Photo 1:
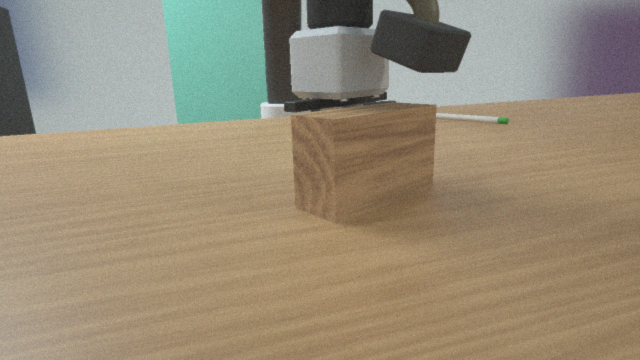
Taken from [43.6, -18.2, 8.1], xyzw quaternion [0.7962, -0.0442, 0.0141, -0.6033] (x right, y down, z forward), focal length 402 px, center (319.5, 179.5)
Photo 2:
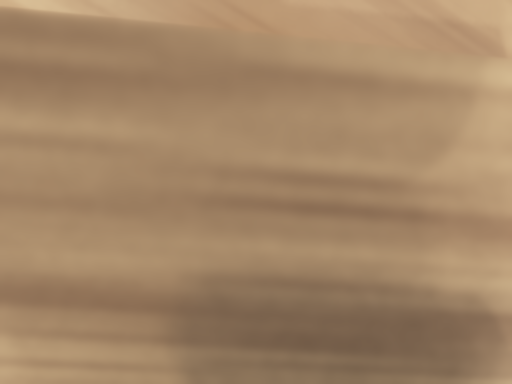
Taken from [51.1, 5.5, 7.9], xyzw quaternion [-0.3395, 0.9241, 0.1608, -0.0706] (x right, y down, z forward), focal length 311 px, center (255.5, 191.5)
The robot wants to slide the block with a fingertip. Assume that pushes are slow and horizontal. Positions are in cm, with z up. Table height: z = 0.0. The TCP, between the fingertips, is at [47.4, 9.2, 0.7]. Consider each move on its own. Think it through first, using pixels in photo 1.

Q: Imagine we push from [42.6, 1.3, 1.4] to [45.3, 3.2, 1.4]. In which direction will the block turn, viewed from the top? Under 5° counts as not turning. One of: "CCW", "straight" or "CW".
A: Center of mass: [367, 155]
Path: [271, 203] to [319, 189]
The line of the push goes through the center of mass.
That leaves almost no lever to turn it.
Answer: straight

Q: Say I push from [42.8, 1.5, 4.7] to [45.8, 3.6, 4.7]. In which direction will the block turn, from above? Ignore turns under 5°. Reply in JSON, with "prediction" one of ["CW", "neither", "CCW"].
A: Center of mass: [367, 155]
Path: [271, 139] to [326, 130]
The line of the push goes through the center of mass.
That leaves almost no lever to turn it.
Answer: {"prediction": "neither"}
